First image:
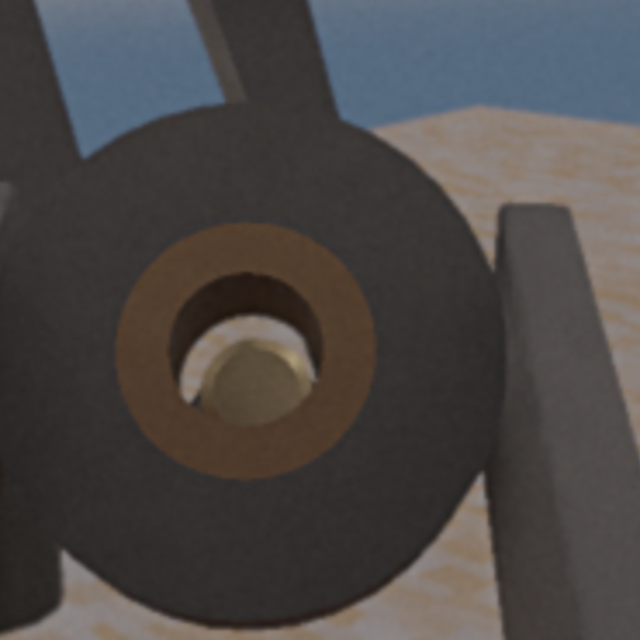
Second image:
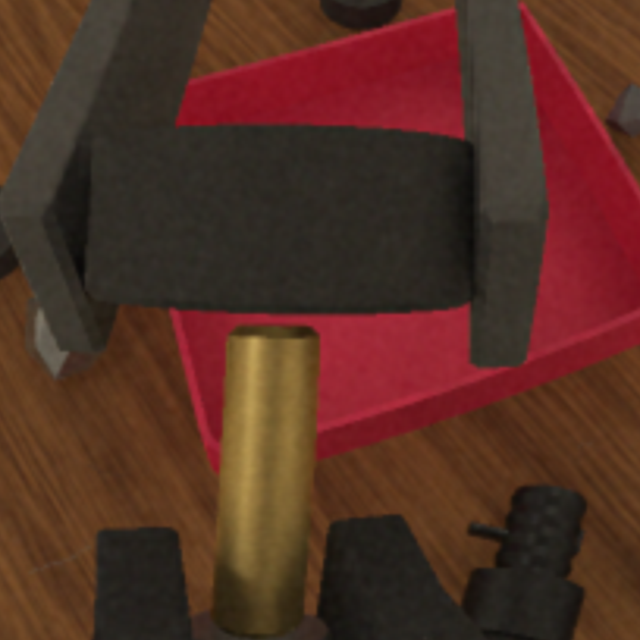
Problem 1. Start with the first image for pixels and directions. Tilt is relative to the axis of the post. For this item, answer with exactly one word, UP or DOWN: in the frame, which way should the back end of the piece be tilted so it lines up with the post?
DOWN
